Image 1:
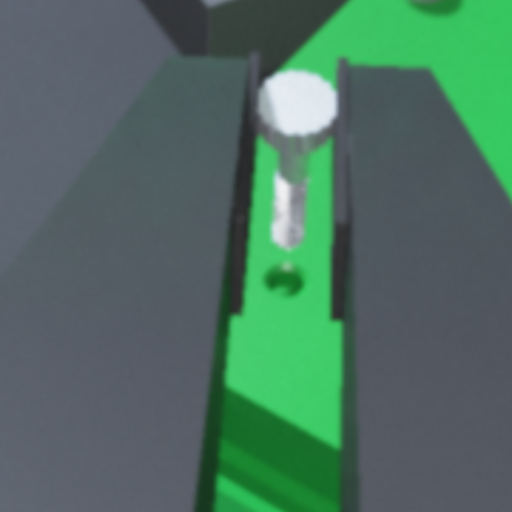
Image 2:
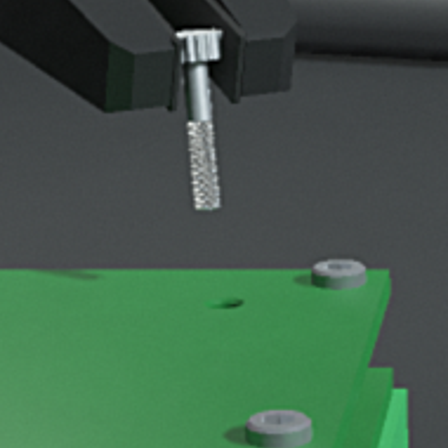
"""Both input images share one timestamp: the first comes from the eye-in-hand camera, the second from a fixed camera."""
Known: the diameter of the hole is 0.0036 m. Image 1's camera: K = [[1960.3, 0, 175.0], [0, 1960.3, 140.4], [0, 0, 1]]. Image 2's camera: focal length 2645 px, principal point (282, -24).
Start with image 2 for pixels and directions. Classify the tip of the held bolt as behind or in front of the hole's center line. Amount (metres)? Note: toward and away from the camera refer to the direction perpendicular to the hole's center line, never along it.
0.0034 m behind
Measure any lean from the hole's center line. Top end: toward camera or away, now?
away
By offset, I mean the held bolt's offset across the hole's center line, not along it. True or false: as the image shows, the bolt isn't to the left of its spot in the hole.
False
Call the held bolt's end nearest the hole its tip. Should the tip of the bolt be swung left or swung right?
It should be swung left.
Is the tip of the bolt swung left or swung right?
It's swung right.
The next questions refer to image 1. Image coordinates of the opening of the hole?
(286, 280)
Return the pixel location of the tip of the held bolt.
(288, 236)
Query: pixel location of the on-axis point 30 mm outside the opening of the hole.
(296, 61)
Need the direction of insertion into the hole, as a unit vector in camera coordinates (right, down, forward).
[0.01, 0.71, 0.71]
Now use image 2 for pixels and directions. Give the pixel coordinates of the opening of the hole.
(223, 303)
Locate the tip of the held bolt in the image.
(207, 207)
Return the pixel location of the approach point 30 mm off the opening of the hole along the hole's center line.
(213, 47)
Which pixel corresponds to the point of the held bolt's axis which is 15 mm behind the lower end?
(195, 79)
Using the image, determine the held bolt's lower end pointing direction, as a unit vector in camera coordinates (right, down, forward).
[0.09, 0.99, 0.05]
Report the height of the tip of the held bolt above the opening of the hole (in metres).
0.0105
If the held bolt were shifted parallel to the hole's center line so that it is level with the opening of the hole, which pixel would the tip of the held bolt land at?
(211, 295)
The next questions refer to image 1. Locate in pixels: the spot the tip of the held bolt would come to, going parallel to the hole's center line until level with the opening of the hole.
(285, 308)
